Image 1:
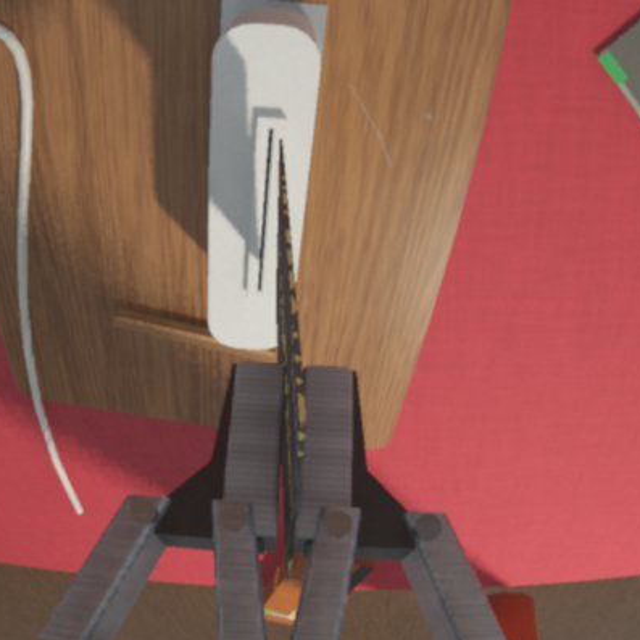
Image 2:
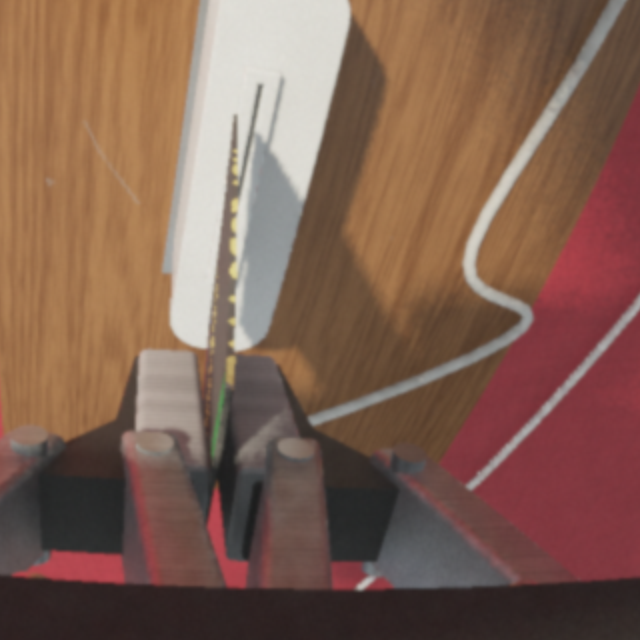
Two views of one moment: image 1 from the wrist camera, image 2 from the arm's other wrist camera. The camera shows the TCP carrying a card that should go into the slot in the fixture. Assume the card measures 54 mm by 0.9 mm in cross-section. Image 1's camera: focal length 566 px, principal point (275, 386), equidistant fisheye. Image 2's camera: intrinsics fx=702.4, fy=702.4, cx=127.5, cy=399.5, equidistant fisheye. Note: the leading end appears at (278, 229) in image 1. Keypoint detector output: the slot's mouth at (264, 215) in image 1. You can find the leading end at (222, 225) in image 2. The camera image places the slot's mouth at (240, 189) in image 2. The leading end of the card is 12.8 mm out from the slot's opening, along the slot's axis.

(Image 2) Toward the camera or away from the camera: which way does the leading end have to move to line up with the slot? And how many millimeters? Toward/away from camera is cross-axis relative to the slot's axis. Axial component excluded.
1.8 mm toward
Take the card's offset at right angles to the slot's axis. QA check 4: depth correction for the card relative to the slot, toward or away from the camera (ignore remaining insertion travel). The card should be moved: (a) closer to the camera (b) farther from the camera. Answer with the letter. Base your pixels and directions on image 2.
a
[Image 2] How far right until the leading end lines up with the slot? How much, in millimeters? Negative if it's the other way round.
4.9
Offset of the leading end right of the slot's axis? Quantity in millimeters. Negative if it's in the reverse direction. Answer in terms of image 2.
-4.9
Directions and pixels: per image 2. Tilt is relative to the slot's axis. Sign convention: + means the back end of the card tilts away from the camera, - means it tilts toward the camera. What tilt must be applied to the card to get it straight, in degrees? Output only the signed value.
+5
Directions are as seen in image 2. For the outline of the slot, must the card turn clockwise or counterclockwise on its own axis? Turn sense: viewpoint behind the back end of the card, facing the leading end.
clockwise
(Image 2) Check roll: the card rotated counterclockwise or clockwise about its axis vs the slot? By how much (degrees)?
3 degrees counterclockwise
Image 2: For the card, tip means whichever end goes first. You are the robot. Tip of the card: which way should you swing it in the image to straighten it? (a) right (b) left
b
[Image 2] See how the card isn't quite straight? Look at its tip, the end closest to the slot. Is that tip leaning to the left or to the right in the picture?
Right
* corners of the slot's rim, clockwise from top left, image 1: (268, 132), (272, 132), (260, 288), (257, 287)
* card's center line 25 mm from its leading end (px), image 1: (281, 287)
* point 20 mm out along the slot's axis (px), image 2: (245, 235)
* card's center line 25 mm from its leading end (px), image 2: (219, 285)
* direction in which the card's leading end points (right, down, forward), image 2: [0.13, -0.67, 0.73]
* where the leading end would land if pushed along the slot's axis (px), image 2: (220, 196)
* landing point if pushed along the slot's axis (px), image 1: (279, 208)
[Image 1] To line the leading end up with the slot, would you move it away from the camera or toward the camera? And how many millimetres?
3.0 mm away
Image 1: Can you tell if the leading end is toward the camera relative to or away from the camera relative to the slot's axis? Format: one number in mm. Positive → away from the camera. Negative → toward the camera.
-3.0
